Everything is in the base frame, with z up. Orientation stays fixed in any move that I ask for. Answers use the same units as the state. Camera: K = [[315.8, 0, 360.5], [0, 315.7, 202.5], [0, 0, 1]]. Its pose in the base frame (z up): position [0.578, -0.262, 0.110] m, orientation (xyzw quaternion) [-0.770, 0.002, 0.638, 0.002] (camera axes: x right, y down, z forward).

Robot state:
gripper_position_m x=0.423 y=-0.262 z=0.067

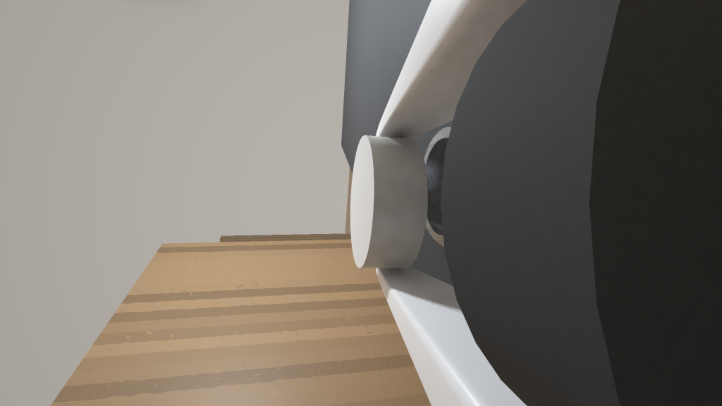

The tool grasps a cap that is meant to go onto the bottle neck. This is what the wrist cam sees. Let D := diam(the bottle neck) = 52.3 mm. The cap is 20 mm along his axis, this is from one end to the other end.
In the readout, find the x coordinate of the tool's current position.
0.423

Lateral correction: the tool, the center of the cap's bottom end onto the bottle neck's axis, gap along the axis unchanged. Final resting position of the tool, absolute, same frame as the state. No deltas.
x=0.429 y=-0.255 z=0.067

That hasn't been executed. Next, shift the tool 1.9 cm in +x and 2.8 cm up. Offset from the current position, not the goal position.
x=0.019 y=0.000 z=0.028
